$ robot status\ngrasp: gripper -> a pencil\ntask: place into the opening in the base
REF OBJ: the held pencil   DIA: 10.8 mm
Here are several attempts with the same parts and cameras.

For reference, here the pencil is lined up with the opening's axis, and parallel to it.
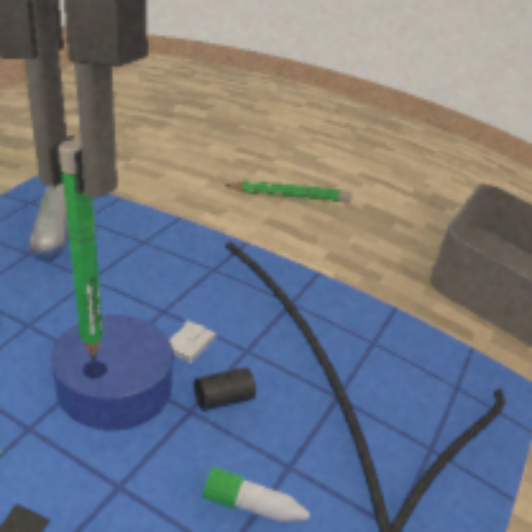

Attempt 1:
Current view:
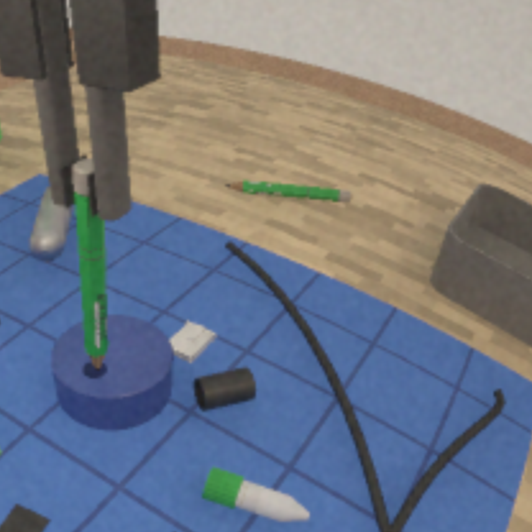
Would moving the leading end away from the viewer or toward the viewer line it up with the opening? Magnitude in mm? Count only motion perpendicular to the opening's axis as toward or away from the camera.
Away, 2.6 mm
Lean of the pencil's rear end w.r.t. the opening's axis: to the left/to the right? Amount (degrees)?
Right, 2°
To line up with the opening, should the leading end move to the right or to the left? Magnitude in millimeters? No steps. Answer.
Left, 1.4 mm
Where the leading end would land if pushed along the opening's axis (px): (98, 373)

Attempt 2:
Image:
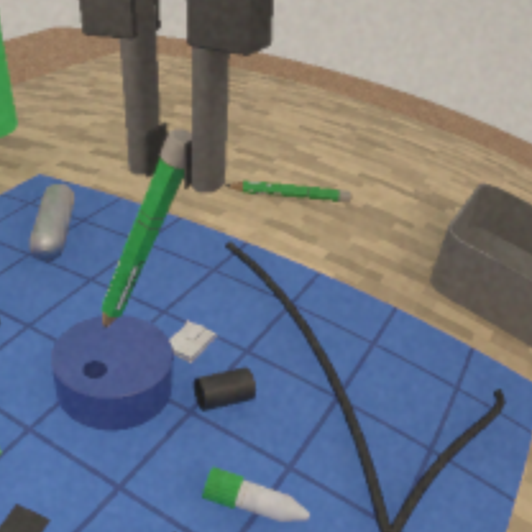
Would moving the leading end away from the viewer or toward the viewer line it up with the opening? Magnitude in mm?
Toward, 5.4 mm
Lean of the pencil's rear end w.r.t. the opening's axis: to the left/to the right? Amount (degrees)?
Right, 16°
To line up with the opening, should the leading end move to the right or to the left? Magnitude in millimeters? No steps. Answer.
Left, 6.0 mm
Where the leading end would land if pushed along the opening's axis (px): (106, 360)

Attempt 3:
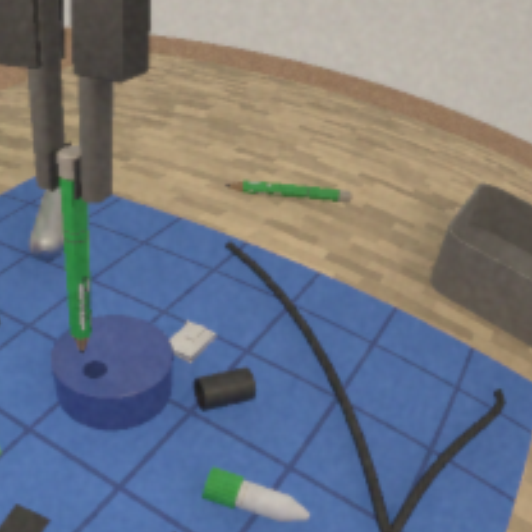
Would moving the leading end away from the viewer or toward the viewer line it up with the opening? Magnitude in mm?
Toward, 10.3 mm
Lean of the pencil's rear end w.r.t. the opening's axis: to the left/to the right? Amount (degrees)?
Right, 2°
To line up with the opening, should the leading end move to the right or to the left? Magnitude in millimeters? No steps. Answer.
Right, 5.1 mm
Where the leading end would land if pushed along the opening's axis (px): (82, 356)

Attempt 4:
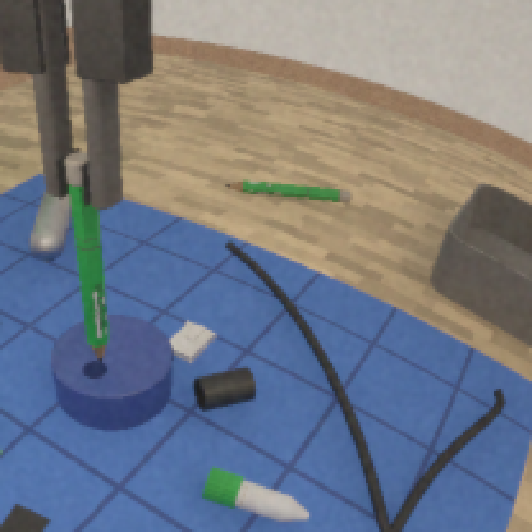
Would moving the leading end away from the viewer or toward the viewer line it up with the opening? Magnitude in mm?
Toward, 5.0 mm
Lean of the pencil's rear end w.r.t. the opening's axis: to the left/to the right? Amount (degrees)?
Left, 1°
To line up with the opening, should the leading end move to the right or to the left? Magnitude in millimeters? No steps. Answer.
Left, 3.0 mm
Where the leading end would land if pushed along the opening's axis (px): (100, 361)

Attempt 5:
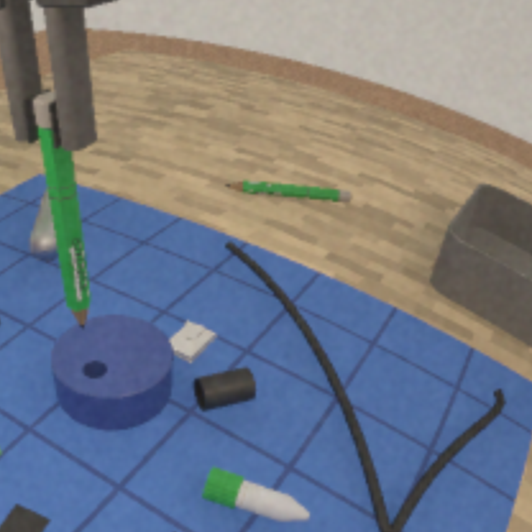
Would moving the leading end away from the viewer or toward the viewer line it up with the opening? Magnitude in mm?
Away, 0.7 mm
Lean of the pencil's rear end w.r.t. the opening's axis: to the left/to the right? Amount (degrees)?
Left, 2°
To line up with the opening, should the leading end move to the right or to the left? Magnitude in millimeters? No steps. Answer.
Right, 3.5 mm
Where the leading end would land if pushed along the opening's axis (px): (87, 371)

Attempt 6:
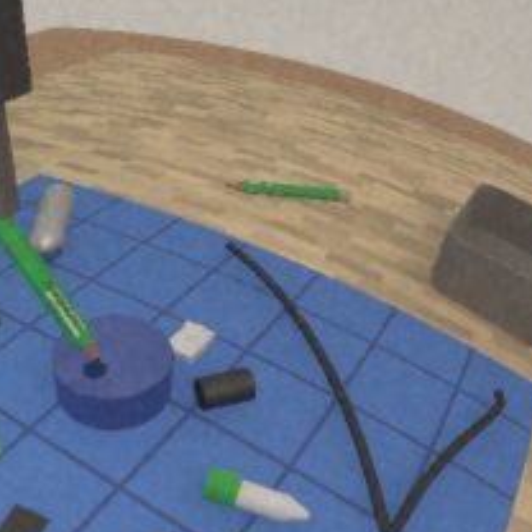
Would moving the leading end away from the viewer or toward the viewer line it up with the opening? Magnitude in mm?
Toward, 1.4 mm
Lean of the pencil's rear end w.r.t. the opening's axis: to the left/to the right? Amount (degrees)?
Left, 26°
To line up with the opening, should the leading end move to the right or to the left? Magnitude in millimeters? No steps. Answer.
Left, 2.4 mm
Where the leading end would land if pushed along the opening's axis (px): (99, 367)

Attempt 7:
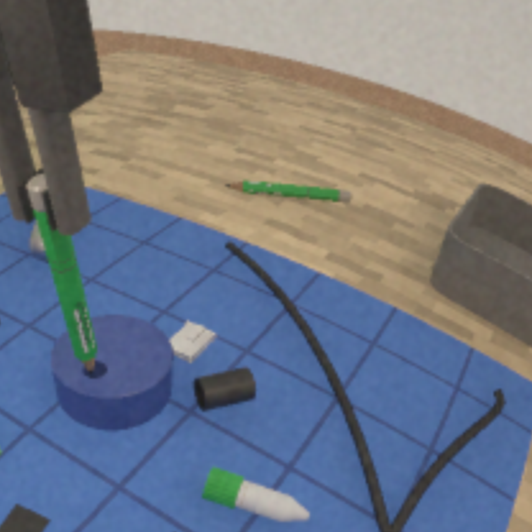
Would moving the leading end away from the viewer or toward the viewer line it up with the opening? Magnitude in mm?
Away, 1.9 mm
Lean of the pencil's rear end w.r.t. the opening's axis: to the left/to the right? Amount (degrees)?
Left, 6°
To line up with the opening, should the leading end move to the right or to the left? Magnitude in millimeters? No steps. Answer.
Right, 1.7 mm
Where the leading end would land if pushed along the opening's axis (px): (91, 372)
